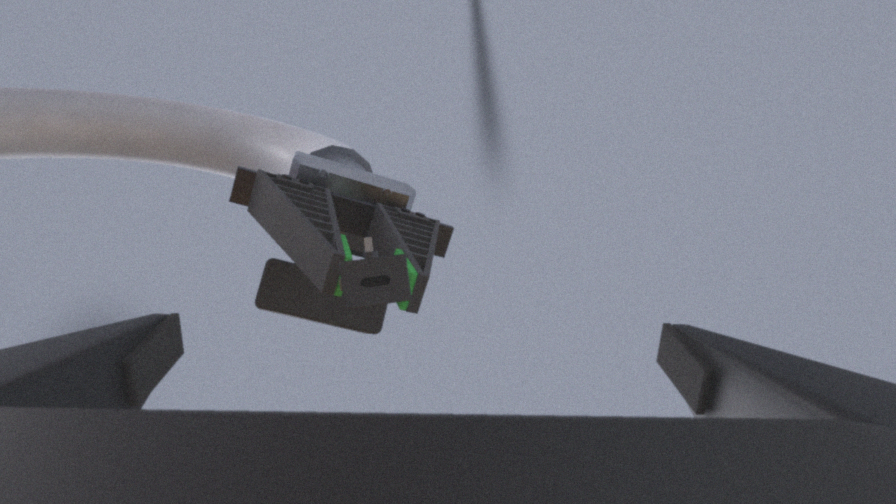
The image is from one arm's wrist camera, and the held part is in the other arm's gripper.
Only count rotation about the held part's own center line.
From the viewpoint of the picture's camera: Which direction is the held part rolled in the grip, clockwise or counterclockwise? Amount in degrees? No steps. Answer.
21° counterclockwise

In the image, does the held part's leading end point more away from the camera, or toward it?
toward

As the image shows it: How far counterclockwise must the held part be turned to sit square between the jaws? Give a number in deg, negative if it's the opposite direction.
-21
